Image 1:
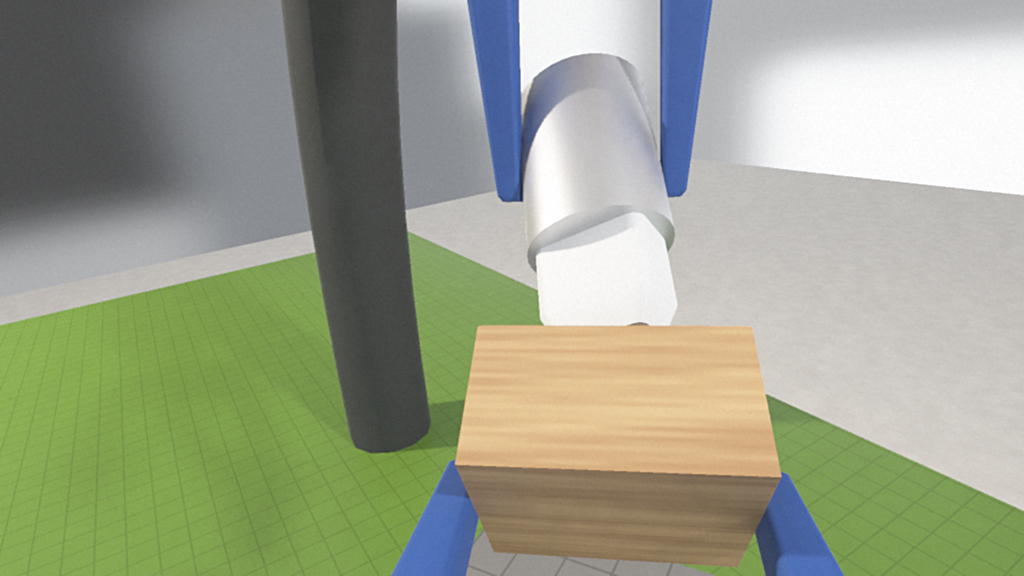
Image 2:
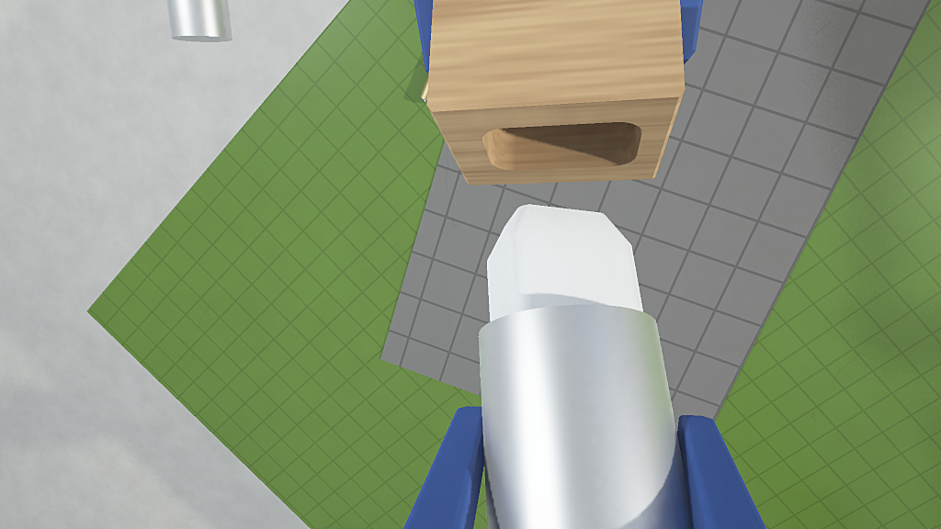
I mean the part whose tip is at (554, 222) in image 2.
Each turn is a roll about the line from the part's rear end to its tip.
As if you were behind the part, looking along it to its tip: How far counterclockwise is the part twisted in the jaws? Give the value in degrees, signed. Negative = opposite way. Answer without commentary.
-26

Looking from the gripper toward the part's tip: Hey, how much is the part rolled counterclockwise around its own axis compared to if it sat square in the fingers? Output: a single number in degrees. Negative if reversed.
-26
